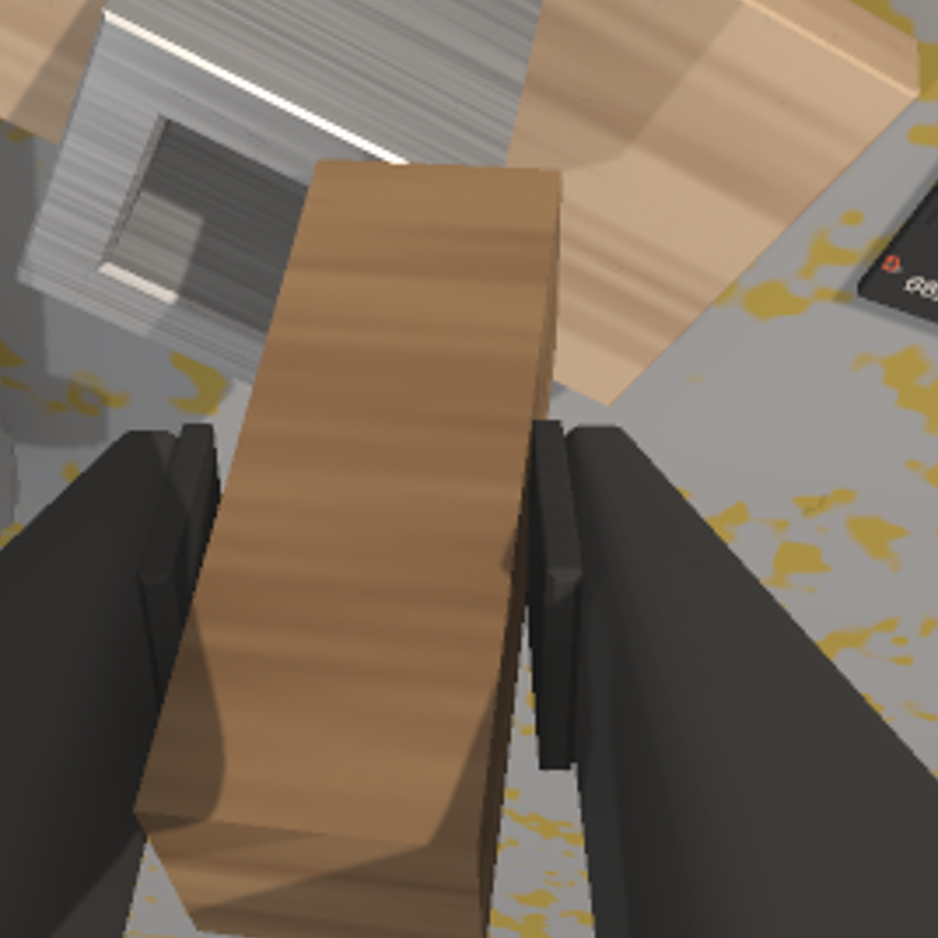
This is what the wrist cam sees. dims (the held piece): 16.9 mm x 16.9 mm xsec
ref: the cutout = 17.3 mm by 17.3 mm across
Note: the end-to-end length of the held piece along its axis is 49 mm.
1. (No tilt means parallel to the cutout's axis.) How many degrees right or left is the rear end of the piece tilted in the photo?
3° right.
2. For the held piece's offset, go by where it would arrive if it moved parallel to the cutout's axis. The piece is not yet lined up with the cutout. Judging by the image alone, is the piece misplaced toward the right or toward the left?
Toward the right
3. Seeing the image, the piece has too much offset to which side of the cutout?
The right
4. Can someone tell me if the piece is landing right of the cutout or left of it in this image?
It's landing right of it.
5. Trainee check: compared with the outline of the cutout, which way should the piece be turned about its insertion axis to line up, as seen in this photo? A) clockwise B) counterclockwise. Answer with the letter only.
A
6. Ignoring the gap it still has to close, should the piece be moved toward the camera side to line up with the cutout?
No
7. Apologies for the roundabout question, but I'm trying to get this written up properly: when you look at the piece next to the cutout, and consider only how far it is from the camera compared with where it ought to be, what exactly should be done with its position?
Move it farther from the camera
